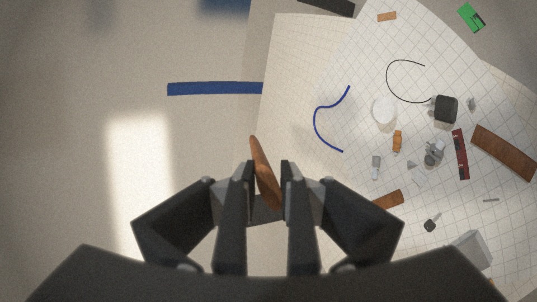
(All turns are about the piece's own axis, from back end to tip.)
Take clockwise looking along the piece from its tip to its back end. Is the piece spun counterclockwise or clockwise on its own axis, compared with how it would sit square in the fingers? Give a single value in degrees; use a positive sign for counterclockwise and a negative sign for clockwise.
-20.3
